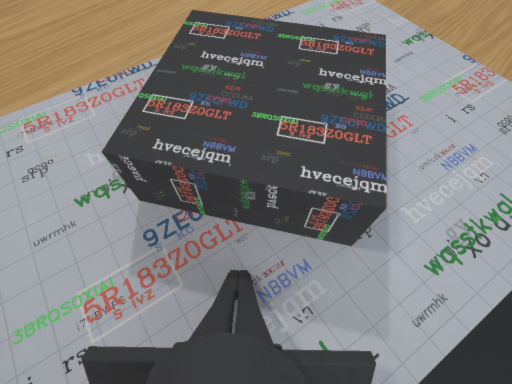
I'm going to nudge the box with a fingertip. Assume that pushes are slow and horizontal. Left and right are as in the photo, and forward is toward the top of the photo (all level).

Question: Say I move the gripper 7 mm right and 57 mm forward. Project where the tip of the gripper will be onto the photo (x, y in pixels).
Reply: [252, 187]

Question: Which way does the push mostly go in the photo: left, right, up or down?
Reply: up

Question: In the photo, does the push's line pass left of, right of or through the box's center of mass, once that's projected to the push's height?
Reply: Through it

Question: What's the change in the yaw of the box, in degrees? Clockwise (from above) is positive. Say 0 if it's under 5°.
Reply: 0
